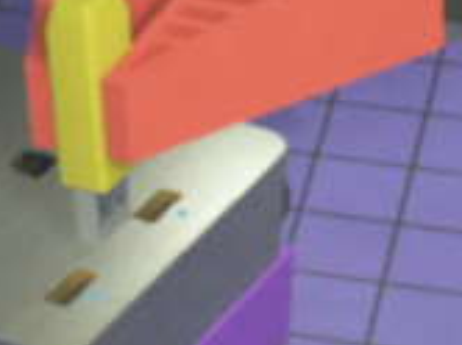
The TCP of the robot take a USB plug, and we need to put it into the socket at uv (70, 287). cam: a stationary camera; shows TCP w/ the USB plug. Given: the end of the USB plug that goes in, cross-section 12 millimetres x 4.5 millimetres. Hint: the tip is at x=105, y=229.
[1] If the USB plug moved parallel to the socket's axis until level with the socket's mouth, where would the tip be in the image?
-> x=104, y=247

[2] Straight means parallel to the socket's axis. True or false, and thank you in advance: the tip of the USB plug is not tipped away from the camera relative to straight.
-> True

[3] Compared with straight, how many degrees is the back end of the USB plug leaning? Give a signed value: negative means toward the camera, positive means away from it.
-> +3°

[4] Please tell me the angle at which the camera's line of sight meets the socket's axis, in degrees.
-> 56

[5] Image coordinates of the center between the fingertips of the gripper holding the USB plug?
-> x=77, y=115

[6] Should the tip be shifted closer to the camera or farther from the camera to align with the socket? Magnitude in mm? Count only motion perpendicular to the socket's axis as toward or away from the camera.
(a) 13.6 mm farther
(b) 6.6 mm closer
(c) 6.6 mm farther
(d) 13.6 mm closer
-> d

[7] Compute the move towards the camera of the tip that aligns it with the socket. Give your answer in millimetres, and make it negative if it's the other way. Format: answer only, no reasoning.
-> 13.6

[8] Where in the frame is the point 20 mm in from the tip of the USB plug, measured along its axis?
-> x=96, y=134

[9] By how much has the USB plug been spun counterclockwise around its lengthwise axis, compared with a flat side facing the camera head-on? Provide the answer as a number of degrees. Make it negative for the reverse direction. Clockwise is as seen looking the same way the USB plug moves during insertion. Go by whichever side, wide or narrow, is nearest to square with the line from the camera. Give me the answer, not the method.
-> -33

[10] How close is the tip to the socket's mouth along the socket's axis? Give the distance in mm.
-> 3.9 mm

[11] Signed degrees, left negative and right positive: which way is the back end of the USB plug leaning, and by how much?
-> -6°

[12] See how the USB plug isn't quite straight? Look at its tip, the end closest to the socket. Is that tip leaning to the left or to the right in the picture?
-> Right

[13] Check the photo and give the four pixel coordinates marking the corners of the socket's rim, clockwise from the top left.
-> x=40, y=300, x=75, y=266, x=100, y=275, x=65, y=309

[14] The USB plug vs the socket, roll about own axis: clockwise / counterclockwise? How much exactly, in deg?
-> 0 degrees

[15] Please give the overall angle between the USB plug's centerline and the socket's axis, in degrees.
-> 7
